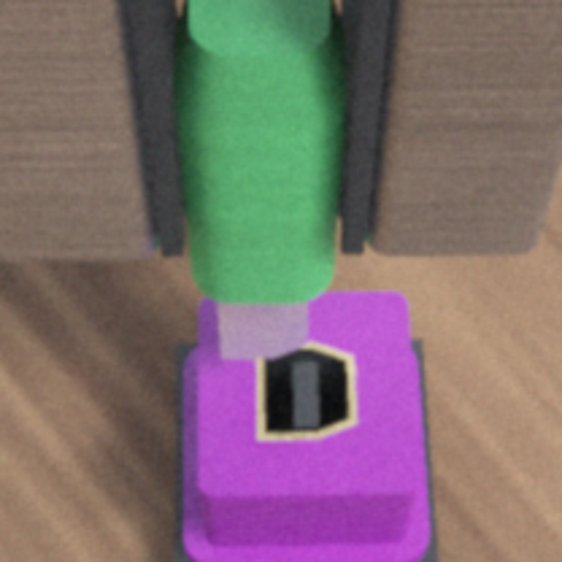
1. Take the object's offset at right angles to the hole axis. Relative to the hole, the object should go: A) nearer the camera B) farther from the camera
A

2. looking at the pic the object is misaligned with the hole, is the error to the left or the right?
to the left

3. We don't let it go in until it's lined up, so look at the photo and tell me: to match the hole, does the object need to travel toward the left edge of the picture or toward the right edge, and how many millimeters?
Toward the right edge, 4 mm
